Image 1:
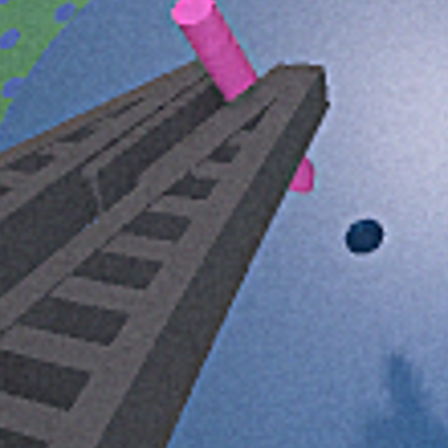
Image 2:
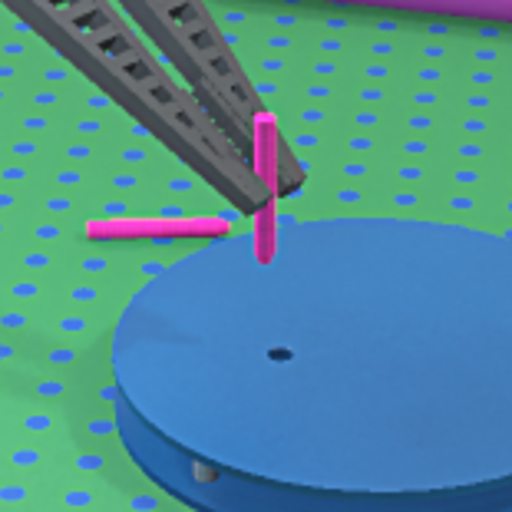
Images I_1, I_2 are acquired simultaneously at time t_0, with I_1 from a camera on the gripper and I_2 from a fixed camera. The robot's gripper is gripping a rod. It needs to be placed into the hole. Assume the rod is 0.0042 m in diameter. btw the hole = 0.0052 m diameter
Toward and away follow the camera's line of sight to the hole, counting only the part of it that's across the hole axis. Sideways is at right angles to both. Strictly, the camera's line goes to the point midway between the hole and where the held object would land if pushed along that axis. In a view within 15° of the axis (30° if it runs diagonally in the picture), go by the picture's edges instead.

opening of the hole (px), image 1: [364, 236]
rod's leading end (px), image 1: [305, 185]
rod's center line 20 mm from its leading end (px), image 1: [238, 83]
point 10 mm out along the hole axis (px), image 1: [339, 198]
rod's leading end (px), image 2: [264, 262]
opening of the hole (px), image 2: [280, 354]
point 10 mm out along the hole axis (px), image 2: [280, 311]
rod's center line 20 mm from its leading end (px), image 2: [264, 172]
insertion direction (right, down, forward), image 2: [-0.02, 0.81, 0.58]
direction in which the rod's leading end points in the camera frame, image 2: [-0.02, 0.81, 0.58]
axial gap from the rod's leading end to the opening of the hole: 19.8 mm
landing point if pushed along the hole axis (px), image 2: [264, 347]
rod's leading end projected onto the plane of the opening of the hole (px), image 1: [359, 263]
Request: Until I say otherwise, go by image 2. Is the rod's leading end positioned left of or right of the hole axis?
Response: left
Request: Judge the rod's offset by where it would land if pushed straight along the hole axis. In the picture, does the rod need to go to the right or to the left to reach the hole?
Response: It needs to go to the right.
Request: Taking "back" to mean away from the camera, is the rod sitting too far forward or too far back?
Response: too far back
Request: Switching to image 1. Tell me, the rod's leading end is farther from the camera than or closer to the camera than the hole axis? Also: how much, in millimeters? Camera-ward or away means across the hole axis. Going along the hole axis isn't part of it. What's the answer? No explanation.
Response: 3.0 mm closer
